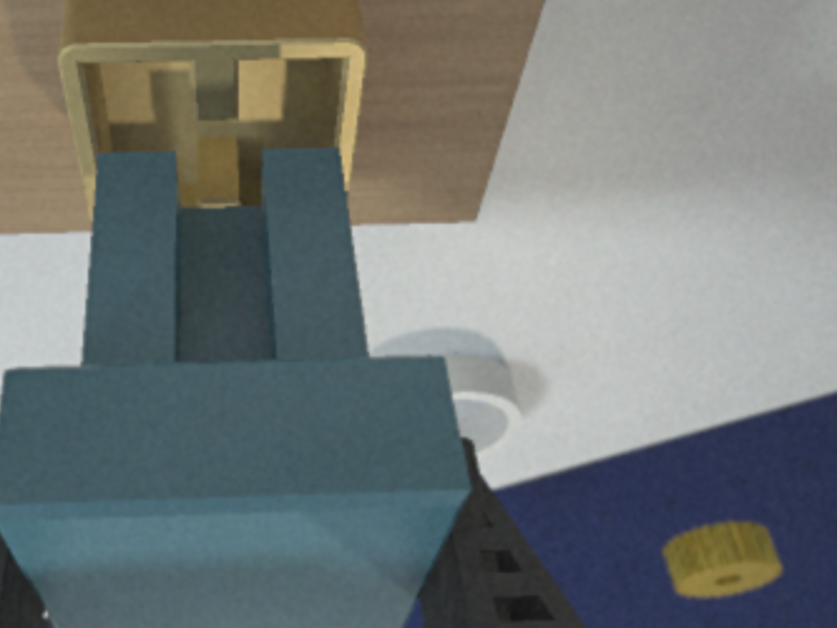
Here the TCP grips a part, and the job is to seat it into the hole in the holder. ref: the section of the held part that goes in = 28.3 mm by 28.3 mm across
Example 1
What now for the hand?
It's lined up and straight, so slide it straight in.

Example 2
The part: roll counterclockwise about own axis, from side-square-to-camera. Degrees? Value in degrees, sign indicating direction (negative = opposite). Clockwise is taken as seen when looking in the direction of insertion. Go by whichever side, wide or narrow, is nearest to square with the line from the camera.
0

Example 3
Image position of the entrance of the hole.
(217,164)

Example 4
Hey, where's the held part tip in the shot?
(221,234)

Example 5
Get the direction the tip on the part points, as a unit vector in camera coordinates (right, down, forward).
[-0.04, -0.84, 0.55]

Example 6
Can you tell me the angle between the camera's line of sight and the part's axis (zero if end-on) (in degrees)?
47

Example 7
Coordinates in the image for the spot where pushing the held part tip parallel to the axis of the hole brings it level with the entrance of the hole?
(219,164)
